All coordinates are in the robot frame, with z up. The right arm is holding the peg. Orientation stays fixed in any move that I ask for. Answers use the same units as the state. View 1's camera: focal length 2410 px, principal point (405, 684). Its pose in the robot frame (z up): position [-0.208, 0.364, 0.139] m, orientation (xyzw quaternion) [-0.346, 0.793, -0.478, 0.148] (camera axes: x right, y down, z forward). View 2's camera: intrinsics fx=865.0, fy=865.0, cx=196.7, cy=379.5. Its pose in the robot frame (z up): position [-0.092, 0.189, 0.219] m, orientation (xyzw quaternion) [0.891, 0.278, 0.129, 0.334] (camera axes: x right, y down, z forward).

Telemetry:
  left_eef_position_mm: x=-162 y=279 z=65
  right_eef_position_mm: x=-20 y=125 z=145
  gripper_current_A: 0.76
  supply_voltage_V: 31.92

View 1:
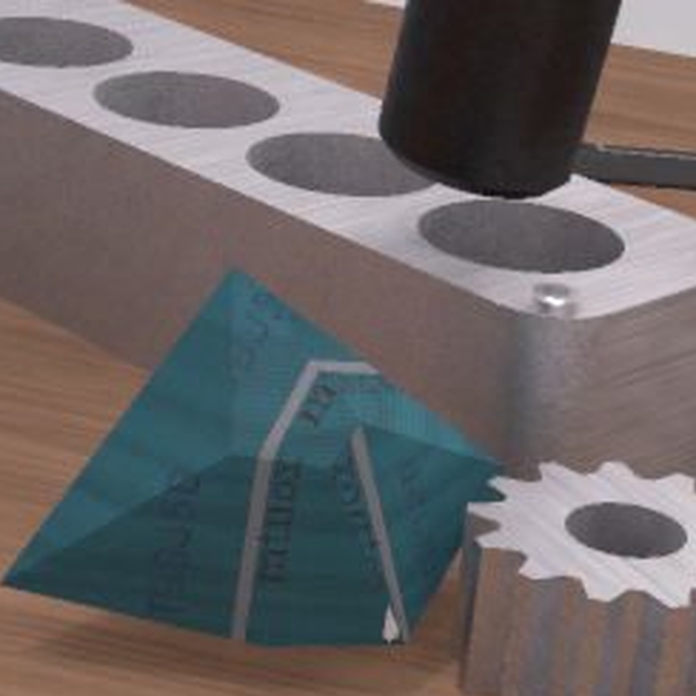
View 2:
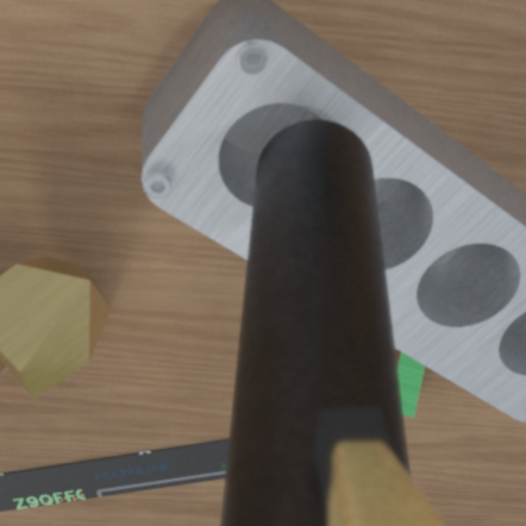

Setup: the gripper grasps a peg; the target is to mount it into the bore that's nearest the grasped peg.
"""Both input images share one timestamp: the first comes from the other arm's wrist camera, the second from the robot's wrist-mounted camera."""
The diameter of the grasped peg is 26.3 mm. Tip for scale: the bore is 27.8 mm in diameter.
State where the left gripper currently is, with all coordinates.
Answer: x=-162 y=279 z=65
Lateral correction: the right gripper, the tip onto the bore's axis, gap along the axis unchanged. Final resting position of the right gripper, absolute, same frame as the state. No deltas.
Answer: x=-25 y=119 z=145
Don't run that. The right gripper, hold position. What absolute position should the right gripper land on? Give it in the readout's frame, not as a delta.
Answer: x=-20 y=125 z=145
